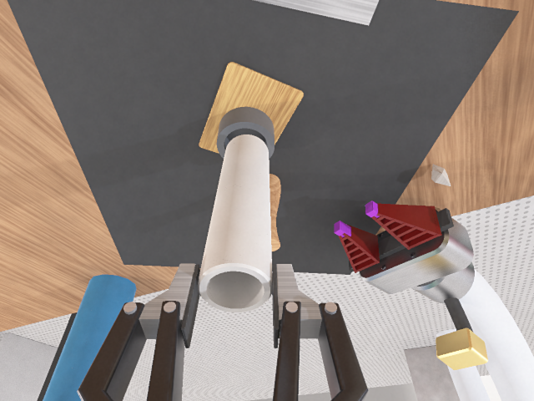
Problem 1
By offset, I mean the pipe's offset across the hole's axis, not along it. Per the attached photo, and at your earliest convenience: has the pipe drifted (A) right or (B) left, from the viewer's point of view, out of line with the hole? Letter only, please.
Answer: A

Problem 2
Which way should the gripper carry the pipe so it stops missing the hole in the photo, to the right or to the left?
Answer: It should carry it to the left.

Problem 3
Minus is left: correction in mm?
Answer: -1.3 mm

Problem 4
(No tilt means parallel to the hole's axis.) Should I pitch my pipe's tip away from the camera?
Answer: No.

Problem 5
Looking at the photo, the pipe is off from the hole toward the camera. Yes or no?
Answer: Yes

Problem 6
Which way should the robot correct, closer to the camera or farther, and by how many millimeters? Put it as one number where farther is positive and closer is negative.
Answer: +4.2 mm
